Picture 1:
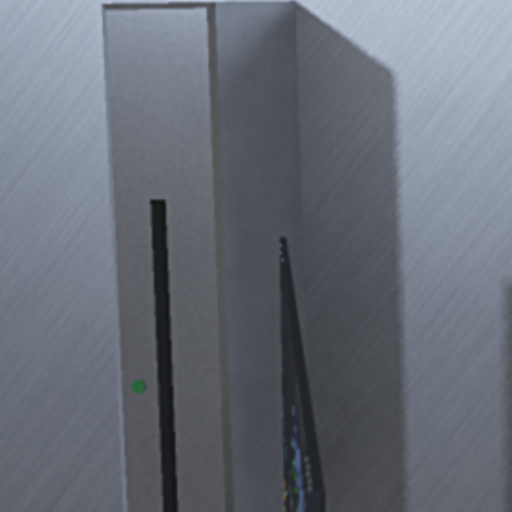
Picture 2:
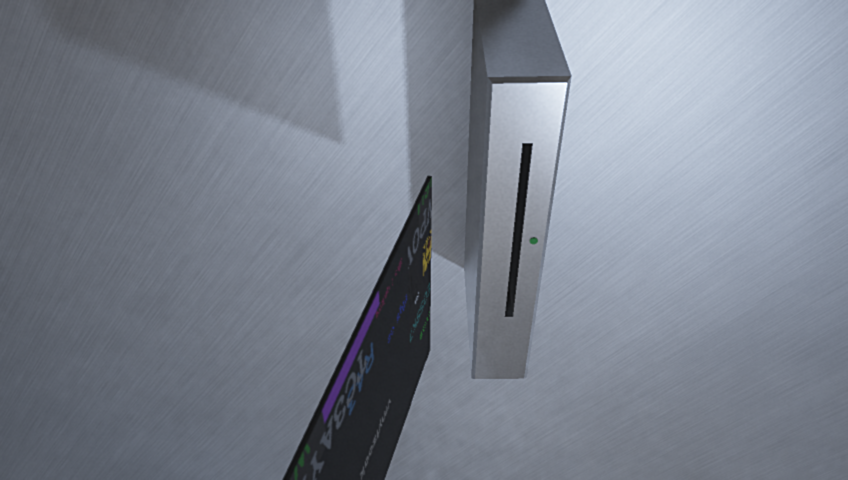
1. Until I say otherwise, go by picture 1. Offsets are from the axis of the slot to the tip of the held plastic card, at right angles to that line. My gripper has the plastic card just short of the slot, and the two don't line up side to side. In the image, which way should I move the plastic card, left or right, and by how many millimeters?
Left, 21.1 mm
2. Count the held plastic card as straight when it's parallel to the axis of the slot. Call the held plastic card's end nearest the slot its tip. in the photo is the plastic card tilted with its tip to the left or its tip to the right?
left
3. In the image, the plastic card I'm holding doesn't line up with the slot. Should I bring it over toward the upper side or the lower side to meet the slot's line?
upper
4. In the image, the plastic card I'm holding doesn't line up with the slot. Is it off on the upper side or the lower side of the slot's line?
lower
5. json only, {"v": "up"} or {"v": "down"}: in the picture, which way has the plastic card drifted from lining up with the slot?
{"v": "down"}
